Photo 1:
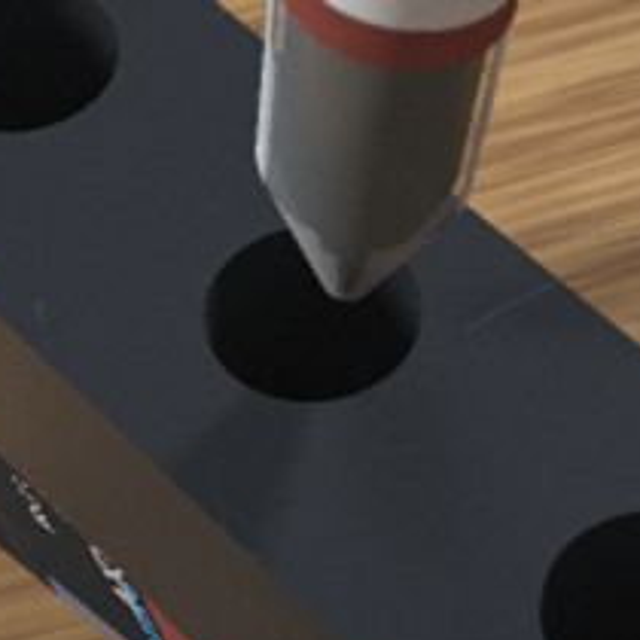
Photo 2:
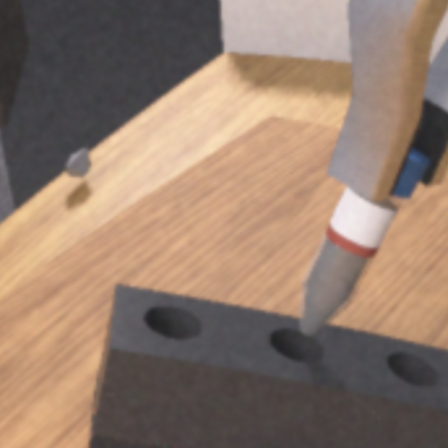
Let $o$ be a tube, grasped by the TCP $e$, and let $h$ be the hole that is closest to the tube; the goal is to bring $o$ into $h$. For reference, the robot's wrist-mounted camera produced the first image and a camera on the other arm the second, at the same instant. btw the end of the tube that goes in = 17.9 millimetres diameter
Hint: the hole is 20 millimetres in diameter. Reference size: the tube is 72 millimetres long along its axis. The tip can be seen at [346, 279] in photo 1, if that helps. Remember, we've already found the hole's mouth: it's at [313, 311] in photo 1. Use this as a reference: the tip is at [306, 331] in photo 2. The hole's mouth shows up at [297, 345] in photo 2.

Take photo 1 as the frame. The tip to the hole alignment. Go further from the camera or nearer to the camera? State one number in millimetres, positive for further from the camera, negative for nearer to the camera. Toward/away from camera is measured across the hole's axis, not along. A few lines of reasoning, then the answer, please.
Photo 1: tip at [346, 279], hole at [313, 311]
Photo 2: tip at [306, 331], hole at [297, 345]
Let g be the gap along the axis, d the offset away from photo 1's camera, and s the offset to the right in photo 1
s ≈ 3.3 mm
In photo 1 it looks 2.5 mm out along the axis: 0.62 g + 0.79 d - 0.01 s = 2.5
In photo 2 it looks 1.6 mm across the axis (right is positive): -0.93 d + 0.36 s = 1.6
Solving: g = 4.6 mm, d = -0.4 mm
Answer: 0.4
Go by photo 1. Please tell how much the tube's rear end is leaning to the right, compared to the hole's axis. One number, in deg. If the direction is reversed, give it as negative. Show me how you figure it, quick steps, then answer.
Tip at [346, 279]
20 mm back along its center line: [372, 123]
If it were straight, that would be at [332, 116]
The difference has a component of 39.3 px to the right
At about 12.64 px/mm, that's 39.3 / 12.64 = 3.1 mm
Its rear end leans asin(3.1 / 20) = 9° that way, so its tip points to the left
Answer: 9
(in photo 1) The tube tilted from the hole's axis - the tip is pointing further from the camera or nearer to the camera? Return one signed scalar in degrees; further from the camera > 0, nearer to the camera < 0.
2
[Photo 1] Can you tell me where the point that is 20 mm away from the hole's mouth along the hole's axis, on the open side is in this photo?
[294, 157]
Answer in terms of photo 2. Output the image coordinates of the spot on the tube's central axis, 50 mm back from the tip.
[369, 205]
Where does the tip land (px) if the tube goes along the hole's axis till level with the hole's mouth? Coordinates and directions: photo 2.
[302, 342]
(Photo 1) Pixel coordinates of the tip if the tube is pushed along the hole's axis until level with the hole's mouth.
[349, 312]
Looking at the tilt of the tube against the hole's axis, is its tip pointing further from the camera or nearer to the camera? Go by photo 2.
Nearer
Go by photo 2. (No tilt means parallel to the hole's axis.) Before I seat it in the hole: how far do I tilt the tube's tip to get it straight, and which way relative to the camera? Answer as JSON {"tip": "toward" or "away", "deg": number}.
{"tip": "away", "deg": 8}
